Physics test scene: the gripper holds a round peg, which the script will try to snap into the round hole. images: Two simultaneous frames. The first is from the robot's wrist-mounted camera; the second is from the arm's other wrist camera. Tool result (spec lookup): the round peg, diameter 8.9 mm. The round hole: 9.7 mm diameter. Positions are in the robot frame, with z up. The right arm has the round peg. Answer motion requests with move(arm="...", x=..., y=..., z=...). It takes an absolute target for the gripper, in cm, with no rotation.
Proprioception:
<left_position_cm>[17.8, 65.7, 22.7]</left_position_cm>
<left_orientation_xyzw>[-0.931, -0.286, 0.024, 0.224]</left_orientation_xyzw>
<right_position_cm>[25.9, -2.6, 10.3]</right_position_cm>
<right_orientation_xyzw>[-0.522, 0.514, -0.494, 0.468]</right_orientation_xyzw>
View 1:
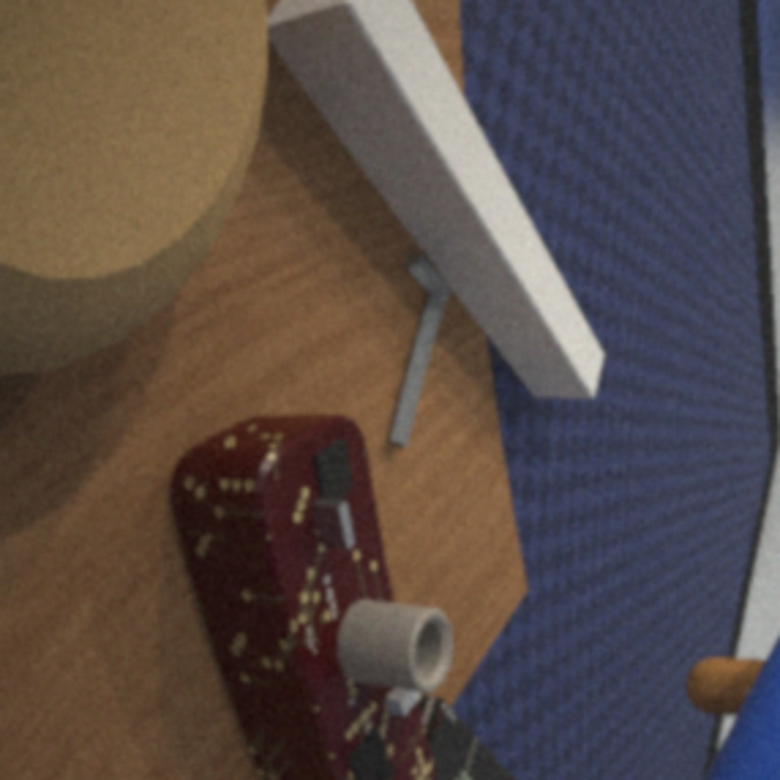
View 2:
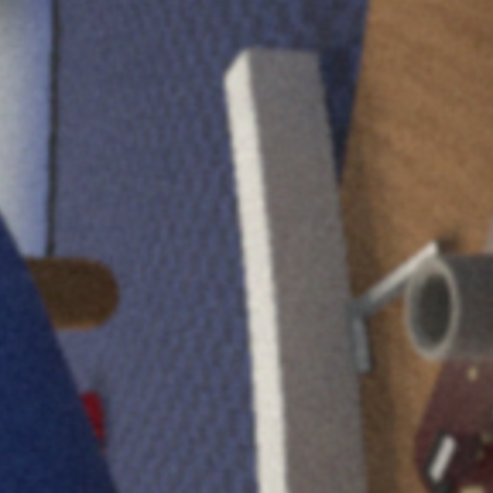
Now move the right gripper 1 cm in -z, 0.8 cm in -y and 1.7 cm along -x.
move(arm="right", x=24.2, y=-3.4, z=9.3)
